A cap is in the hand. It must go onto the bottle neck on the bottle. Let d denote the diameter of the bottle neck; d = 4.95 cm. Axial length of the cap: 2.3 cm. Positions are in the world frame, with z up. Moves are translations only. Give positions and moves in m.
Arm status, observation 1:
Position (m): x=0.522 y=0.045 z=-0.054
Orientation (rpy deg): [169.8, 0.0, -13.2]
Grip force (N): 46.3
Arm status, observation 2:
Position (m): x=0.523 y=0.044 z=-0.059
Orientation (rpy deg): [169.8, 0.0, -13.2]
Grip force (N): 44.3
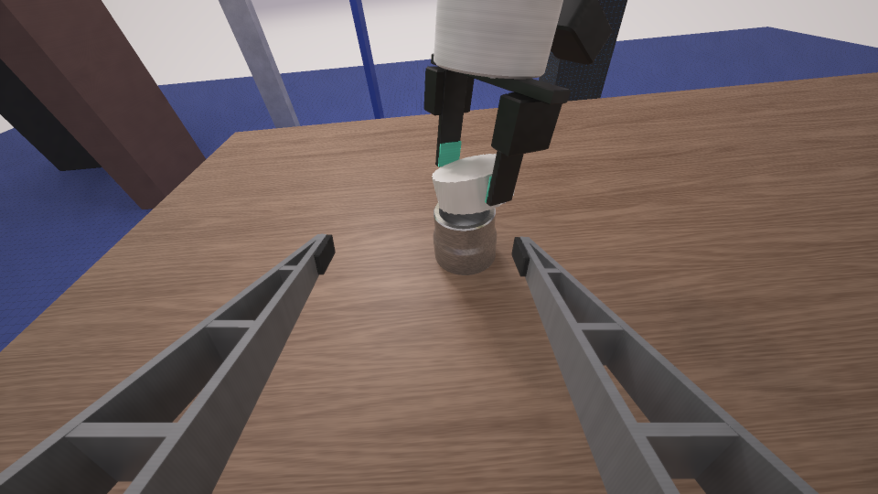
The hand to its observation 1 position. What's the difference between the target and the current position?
x=-0.001 y=0.001 z=0.005
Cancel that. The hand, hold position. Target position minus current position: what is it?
x=0.000 y=0.000 z=0.000
